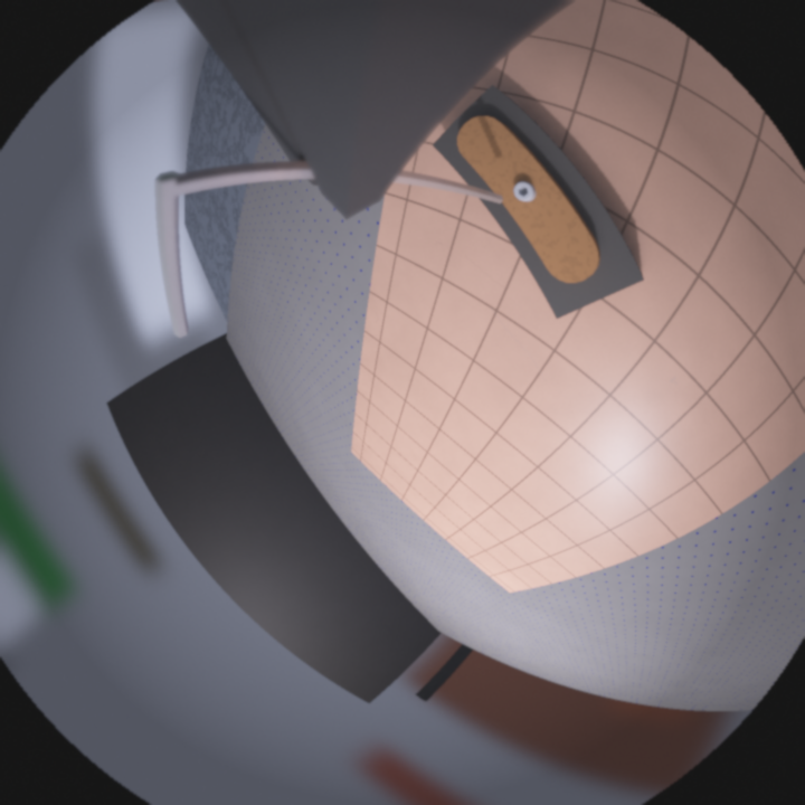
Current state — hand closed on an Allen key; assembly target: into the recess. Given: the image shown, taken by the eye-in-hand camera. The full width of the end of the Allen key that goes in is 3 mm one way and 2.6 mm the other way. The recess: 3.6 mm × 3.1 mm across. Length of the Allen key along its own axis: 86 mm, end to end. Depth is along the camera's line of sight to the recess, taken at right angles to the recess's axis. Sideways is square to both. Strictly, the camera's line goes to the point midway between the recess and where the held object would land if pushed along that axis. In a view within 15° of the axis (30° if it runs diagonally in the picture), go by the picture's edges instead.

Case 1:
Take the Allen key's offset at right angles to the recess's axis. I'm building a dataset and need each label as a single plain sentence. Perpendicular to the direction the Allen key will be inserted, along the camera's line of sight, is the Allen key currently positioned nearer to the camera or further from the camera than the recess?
It is positioned further from the camera.
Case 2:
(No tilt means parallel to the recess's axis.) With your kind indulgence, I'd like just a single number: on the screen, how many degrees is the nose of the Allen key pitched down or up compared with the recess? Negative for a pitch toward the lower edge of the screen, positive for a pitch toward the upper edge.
-4°
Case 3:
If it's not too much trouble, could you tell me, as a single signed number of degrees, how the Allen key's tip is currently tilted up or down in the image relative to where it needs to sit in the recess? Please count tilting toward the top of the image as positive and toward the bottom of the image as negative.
-4°
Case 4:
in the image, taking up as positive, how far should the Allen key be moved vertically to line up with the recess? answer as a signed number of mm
+4.5 mm
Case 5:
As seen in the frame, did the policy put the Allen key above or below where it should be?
Below
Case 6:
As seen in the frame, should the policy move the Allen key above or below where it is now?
Above
